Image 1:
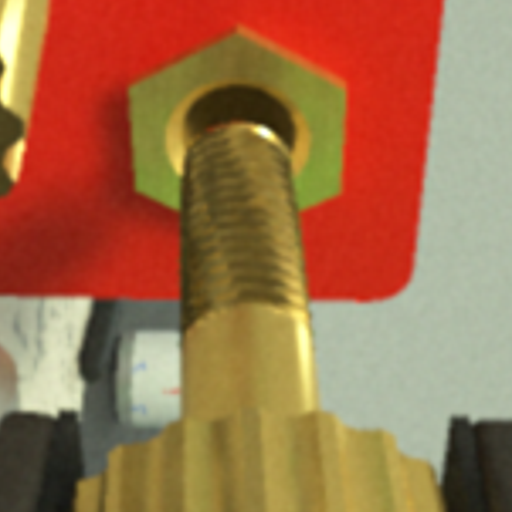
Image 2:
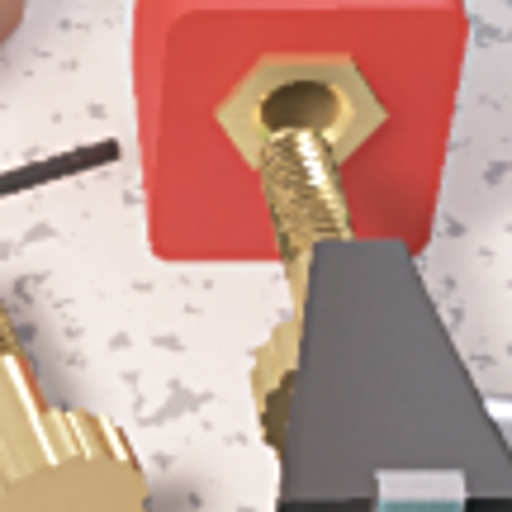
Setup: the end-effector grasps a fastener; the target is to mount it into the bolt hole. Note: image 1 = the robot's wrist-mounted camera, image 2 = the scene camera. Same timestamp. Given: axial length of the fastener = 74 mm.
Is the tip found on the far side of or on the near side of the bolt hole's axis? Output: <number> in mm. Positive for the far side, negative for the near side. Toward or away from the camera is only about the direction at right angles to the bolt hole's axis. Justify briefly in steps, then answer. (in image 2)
Image 2: tip at (294, 153), bolt hole at (301, 116)
Image 1: tip at (236, 166), bolt hole at (238, 142)
Let g be the gap along the axis, d the offset away from image 2's camera, and s the offset to the right in image 2
s ≈ -2.7 mm
In image 2 it looks 7.3 mm out along the axis: 0.71 g + 0.7 d = 7.3
In image 1 it looks 0.0 mm across the axis (right is positive): -0.97 d + 0.25 s = 0.0
Solving: g = 11.0 mm, d = -0.7 mm
Answer: -0.7

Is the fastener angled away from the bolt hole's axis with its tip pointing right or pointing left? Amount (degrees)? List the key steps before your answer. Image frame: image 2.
Tip at (294, 153)
20 mm back along its center line: (310, 218)
If it were straight, that would be at (305, 222)
The difference has a component of 5.9 px right
At about 4.91 px/mm, that's 5.9 / 4.91 = 1.2 mm
Its tail end leans asin(1.2 / 20) = 3° that way, so its tip points left
Answer: Left, 3°

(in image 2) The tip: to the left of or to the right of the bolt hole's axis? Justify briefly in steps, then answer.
Tip at (294, 153), bolt hole at (301, 116)
Gap along the axis ≈ 10.9 mm
Pushed straight in, it lands at (288, 116)
Its miss has a component of 12.6 px left
Scale that way ≈ 4.73 px/mm
Offset = 12.6 / 4.73 = 2.7 mm
Answer: Left
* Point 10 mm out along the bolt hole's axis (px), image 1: (235, 179)
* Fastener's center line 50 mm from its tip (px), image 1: (252, 443)
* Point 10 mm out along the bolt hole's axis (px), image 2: (306, 150)
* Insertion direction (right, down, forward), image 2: [-0.03, -0.69, 0.72]
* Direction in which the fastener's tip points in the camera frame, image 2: [-0.08, -0.65, 0.76]
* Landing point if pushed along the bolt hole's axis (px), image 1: (238, 126)
